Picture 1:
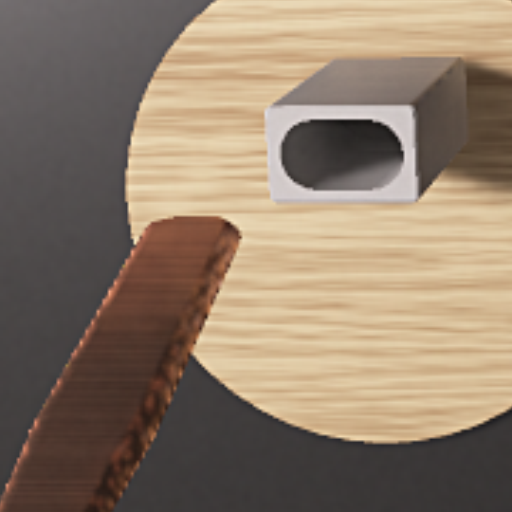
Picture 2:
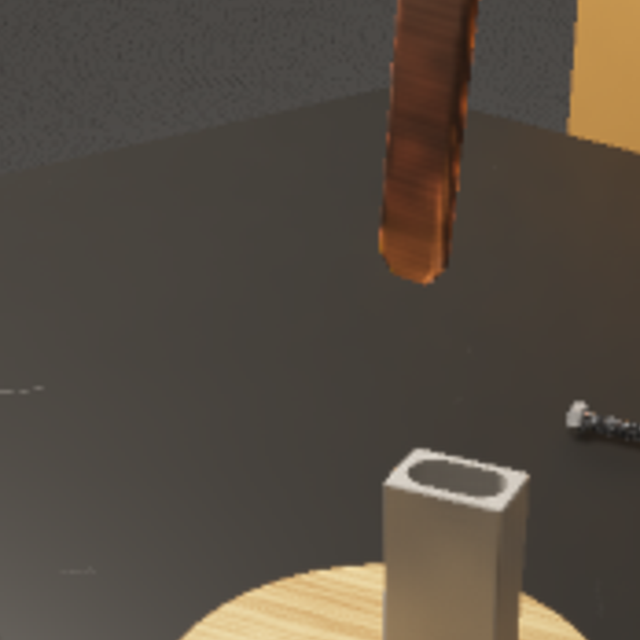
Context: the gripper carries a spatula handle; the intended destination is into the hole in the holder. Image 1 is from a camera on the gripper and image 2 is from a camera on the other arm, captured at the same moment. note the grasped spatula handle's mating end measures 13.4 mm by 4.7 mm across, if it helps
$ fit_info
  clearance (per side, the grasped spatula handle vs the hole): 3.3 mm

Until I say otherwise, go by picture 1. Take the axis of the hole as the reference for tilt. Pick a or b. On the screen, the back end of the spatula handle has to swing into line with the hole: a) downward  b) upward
b

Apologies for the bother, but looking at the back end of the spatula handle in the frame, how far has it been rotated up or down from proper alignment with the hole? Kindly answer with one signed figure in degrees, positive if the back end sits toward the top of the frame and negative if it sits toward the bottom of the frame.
-6.6°

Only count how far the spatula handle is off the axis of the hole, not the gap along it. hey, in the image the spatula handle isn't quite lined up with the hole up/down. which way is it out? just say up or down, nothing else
down

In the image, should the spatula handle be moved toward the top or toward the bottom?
Top

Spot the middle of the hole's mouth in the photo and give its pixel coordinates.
(341, 154)

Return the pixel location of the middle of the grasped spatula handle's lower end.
(197, 225)

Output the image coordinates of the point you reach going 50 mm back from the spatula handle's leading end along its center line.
(112, 394)

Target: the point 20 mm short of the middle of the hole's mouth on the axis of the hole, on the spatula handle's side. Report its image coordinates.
(306, 187)

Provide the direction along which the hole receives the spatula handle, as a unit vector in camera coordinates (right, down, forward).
[0.12, -0.14, 0.98]

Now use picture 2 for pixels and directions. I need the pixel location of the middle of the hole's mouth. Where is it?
(457, 477)

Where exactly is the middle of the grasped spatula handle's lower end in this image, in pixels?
(411, 275)

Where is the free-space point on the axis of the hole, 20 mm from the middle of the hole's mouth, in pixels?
(461, 382)

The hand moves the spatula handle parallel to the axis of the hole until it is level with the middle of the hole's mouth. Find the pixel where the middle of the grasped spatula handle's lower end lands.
(407, 467)

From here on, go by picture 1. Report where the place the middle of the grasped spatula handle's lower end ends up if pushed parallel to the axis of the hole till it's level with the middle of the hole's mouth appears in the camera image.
(278, 157)
